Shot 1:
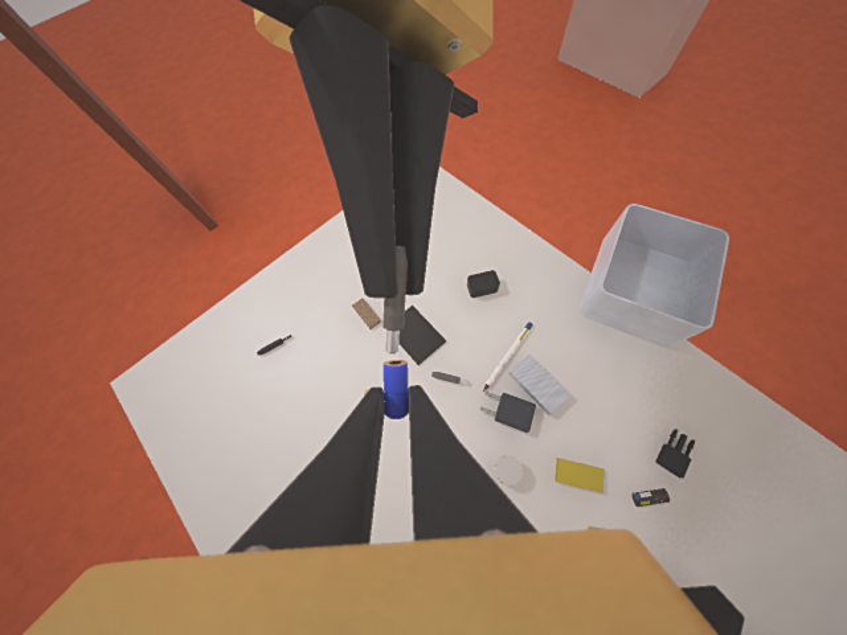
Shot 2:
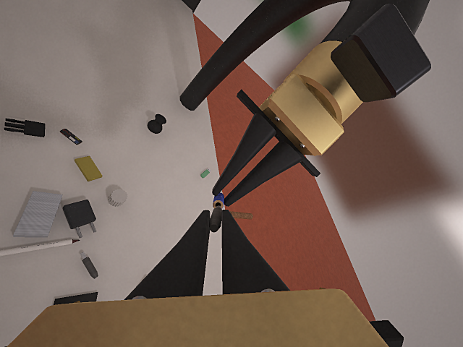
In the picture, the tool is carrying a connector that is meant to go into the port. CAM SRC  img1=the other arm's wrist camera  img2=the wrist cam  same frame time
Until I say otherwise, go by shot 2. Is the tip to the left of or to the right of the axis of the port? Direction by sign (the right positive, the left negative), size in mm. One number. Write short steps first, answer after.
Tip at [218, 208], port at [218, 205]
Gap along the axis ≈ 4.4 mm
Pushed straight in, it lands at [218, 206]
Its miss has a component of 0.9 px to the right
Scale that way ≈ 1.04 px/mm
Offset = 0.9 / 1.04 = 0.9 mm
Answer: 0.9
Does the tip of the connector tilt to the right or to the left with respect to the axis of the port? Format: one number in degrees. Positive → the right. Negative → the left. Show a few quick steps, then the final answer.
Tip at [218, 208]
30 mm back along its center line: [215, 220]
If it were straight, that would be at [216, 223]
The difference has a component of 1.3 px to the left
At about 1.29 px/mm, that's 1.3 / 1.29 = 1.0 mm
Its rear end leans asin(1.0 / 30) = 2° that way, so its tip points to the right
Answer: 2
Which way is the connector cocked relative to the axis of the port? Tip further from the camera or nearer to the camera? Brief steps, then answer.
Tip at [218, 208]
30 mm back along its center line: [215, 220]
If it were straight, that would be at [216, 223]
The difference has a component of 3.5 px nearer to the camera
At about 1.19 px/mm, that's 3.5 / 1.19 = 2.9 mm
Its rear end leans asin(2.9 / 30) = 6° that way, so its tip points further from the camera
Answer: further
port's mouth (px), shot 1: [395, 362]
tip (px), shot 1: [391, 352]
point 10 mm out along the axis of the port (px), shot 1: [394, 340]
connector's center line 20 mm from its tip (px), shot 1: [394, 307]
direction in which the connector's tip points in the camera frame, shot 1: [-0.07, 0.98, 0.17]
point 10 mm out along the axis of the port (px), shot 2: [217, 209]
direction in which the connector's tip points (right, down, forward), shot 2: [0.00, -0.11, 0.99]
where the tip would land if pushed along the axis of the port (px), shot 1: [392, 362]
